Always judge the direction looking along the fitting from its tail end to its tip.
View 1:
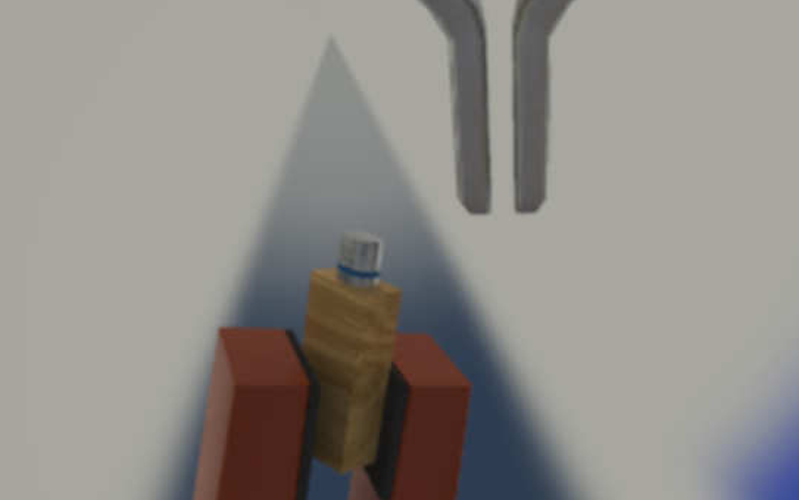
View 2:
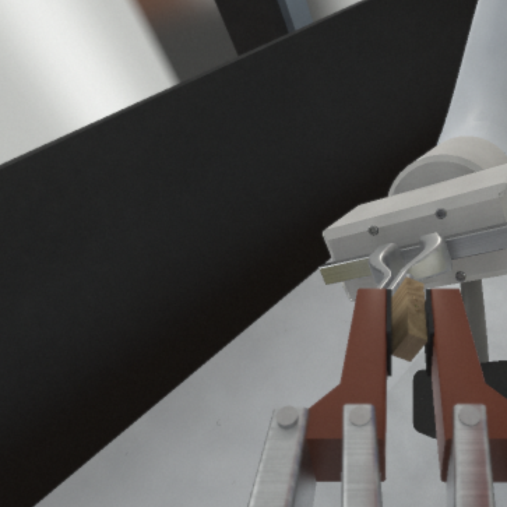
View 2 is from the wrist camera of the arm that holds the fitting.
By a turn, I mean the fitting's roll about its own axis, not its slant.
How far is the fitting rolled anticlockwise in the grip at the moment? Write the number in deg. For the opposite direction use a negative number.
-28
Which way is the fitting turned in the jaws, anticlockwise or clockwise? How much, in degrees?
clockwise, 28 deg
